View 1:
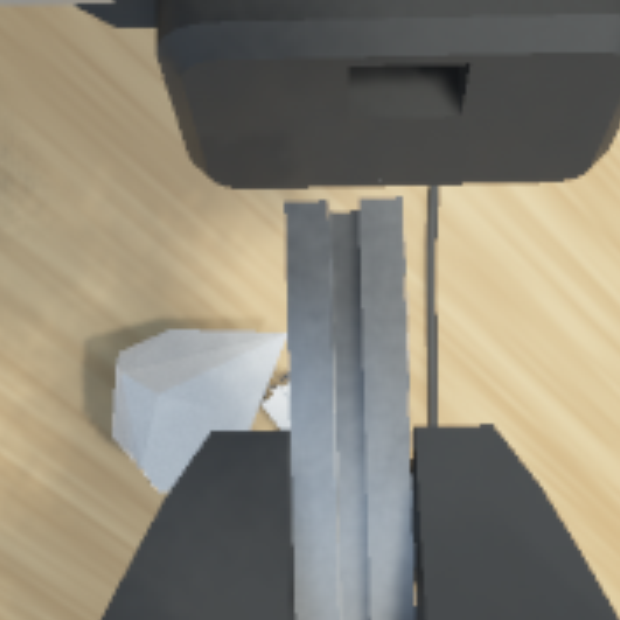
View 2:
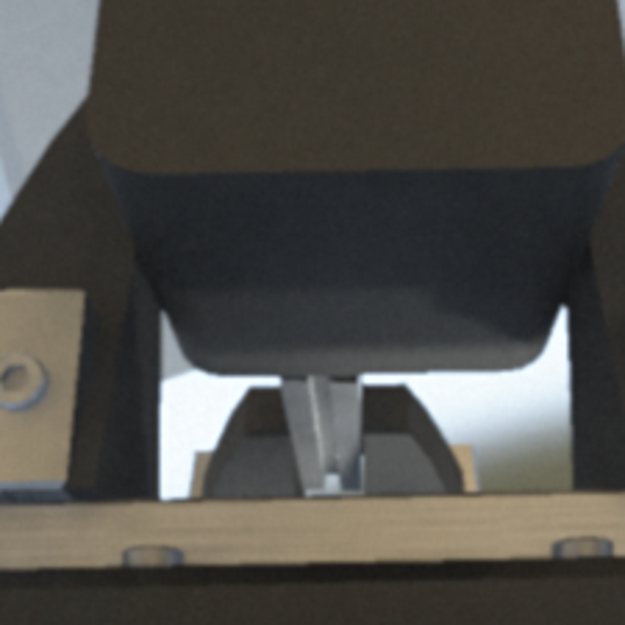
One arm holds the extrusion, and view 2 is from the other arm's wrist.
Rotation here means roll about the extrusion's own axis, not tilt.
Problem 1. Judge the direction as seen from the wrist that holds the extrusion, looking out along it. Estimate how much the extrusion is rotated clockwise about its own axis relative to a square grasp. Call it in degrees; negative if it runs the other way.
-4

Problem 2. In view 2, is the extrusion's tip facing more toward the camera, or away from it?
Toward

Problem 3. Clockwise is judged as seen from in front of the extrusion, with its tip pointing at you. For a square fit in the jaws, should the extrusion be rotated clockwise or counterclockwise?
Counterclockwise
